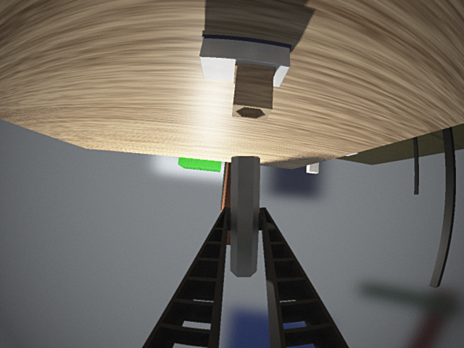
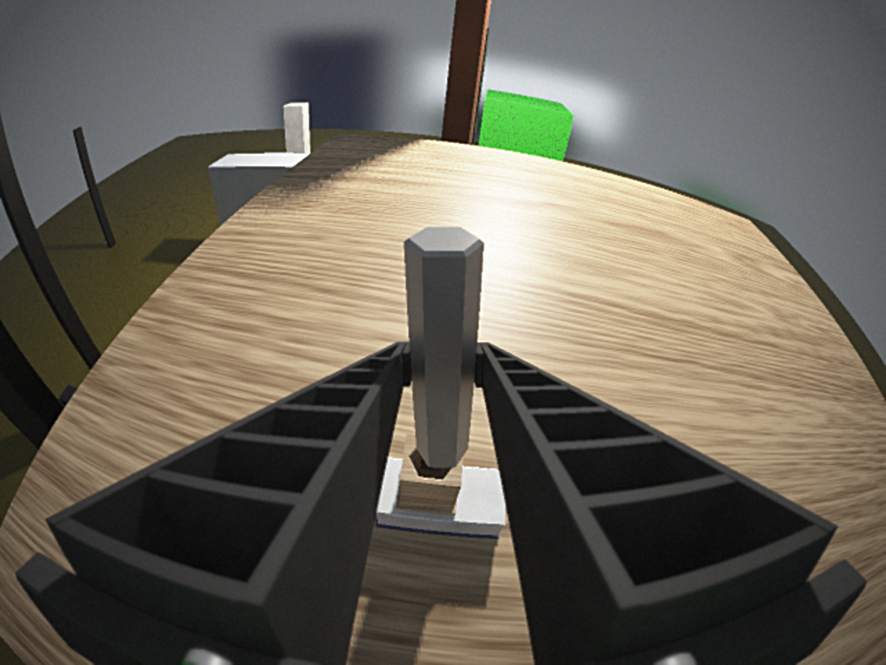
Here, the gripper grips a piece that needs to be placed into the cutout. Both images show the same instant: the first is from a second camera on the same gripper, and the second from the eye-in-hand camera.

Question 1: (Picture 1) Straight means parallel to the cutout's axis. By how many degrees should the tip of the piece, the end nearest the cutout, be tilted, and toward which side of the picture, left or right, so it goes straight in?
5° to the right
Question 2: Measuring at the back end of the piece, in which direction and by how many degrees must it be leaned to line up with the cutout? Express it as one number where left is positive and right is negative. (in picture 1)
+5°
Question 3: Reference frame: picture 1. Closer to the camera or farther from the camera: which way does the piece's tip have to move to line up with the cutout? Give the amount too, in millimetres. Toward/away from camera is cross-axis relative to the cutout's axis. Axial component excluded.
Farther, 17 mm
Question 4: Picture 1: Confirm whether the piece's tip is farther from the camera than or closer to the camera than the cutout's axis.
Closer
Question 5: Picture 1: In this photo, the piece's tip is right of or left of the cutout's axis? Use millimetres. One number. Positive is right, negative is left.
-1
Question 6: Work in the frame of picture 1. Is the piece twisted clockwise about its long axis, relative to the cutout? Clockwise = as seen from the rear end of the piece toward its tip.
No
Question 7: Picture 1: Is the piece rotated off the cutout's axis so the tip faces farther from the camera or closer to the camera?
Closer
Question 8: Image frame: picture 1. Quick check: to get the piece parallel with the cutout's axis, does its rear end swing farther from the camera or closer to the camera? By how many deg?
Closer, 7°
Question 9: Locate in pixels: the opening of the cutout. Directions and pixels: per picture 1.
(250, 113)
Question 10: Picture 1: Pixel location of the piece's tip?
(245, 156)
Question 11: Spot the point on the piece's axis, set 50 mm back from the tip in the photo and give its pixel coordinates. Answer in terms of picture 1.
(244, 220)
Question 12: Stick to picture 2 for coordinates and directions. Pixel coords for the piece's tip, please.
(442, 450)
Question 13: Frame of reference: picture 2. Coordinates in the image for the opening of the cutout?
(432, 459)
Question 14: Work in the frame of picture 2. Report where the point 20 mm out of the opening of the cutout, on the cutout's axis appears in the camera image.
(435, 442)
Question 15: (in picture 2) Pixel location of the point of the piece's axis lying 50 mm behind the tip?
(443, 365)
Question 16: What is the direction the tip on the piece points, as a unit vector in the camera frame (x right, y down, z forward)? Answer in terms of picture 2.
[-0.01, 0.80, 0.60]
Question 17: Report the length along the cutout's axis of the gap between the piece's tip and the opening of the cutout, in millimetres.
42 mm
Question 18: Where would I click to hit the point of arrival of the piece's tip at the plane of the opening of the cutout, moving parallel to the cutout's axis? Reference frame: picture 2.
(434, 487)
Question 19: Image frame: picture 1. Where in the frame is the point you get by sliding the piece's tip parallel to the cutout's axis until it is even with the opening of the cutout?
(250, 105)
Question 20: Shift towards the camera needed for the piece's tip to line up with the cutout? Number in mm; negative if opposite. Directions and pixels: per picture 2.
-17
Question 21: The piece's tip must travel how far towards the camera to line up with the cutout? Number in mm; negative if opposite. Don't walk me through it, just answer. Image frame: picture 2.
-17
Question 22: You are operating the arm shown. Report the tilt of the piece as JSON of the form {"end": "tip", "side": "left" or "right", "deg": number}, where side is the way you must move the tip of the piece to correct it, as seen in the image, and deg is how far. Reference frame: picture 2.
{"end": "tip", "side": "left", "deg": 6}
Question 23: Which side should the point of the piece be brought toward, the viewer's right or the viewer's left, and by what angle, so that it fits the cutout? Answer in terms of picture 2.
The viewer's left, 6°
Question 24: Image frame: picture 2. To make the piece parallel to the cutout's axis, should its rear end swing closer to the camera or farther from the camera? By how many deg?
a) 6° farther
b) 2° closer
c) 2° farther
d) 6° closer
d
